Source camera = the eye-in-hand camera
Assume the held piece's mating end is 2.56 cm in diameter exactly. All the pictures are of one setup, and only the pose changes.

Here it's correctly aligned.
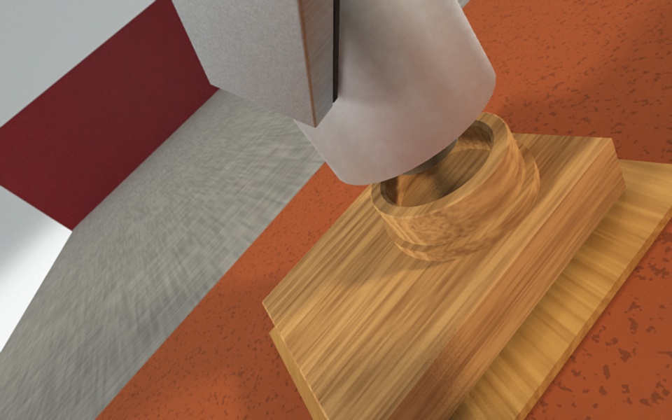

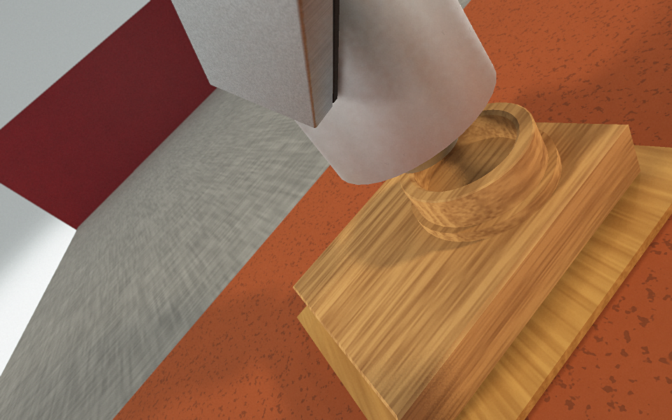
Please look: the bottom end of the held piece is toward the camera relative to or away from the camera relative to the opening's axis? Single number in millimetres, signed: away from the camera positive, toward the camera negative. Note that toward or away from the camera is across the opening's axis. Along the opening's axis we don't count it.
-6.8
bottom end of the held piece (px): x=425, y=147
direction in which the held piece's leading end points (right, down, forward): [0.61, 0.63, 0.49]

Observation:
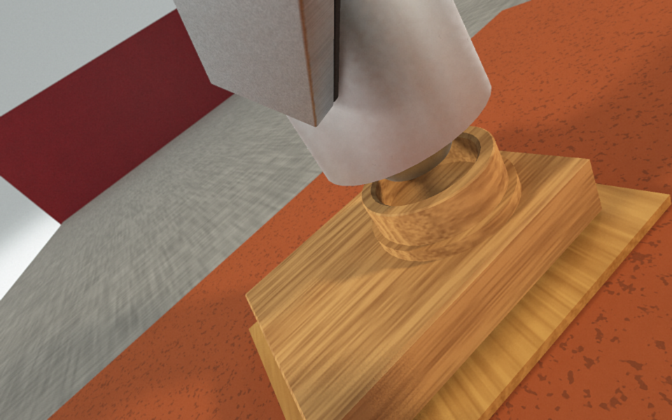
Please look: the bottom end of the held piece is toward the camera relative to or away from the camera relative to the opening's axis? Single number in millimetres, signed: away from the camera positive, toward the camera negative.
-5.5
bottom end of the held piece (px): x=416, y=158
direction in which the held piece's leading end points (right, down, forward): [0.53, 0.71, 0.46]

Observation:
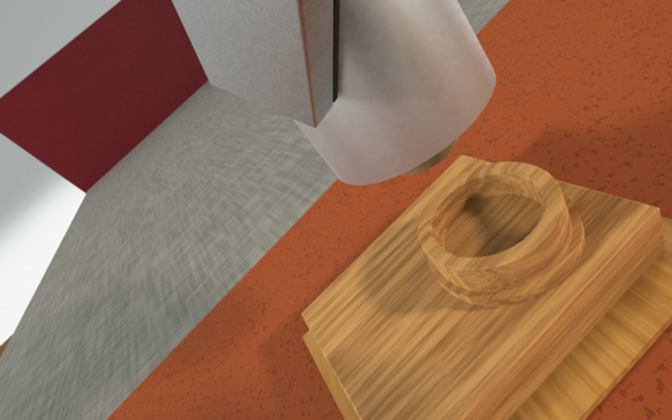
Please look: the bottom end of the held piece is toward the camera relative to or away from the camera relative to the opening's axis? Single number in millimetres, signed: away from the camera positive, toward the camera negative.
4.4
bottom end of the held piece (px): x=424, y=149
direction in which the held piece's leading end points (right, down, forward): [0.60, 0.64, 0.48]

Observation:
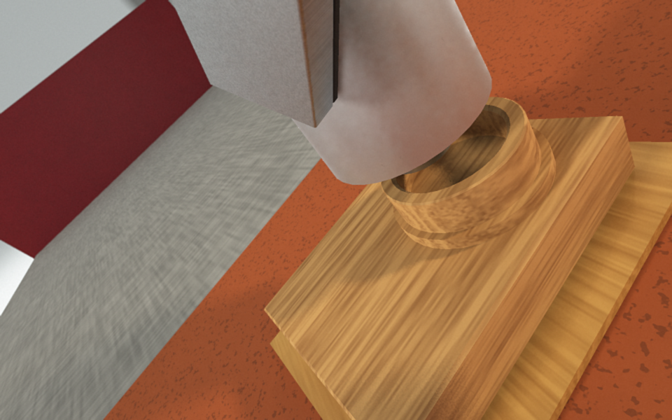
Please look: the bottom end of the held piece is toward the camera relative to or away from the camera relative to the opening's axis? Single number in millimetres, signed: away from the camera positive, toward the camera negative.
1.7
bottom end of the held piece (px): x=419, y=149
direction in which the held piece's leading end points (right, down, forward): [0.57, 0.63, 0.52]

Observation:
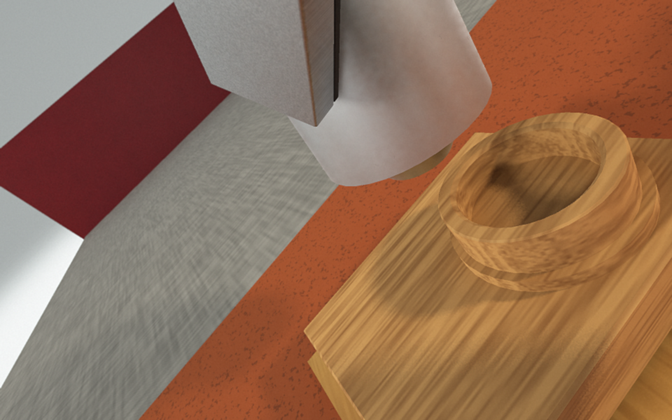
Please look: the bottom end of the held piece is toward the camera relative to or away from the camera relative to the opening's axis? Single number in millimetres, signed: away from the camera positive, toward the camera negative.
12.5
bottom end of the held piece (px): x=418, y=156
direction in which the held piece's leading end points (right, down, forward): [0.55, 0.69, 0.47]

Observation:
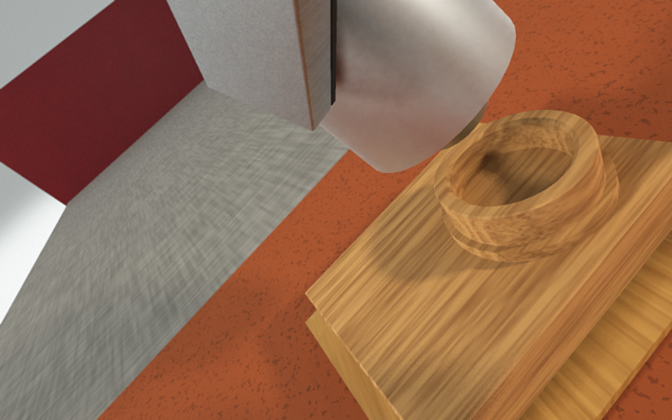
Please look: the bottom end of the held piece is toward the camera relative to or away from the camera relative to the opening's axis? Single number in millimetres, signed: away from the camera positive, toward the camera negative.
3.9
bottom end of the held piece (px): x=455, y=119
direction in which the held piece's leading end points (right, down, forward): [0.78, 0.47, 0.40]

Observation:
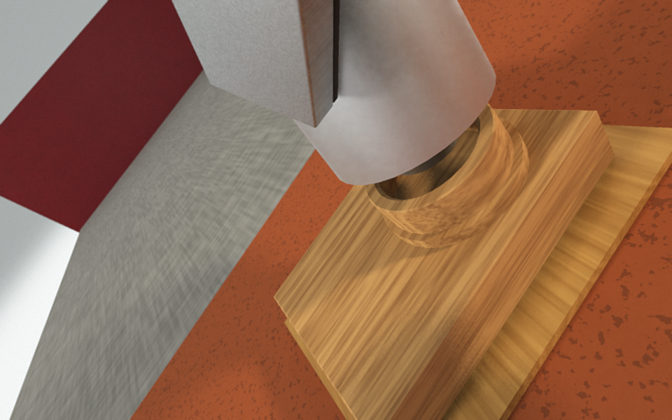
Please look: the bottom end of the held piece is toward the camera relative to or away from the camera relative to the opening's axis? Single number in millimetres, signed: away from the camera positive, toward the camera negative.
-2.6
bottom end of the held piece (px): x=424, y=149
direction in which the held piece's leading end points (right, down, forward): [0.60, 0.64, 0.48]
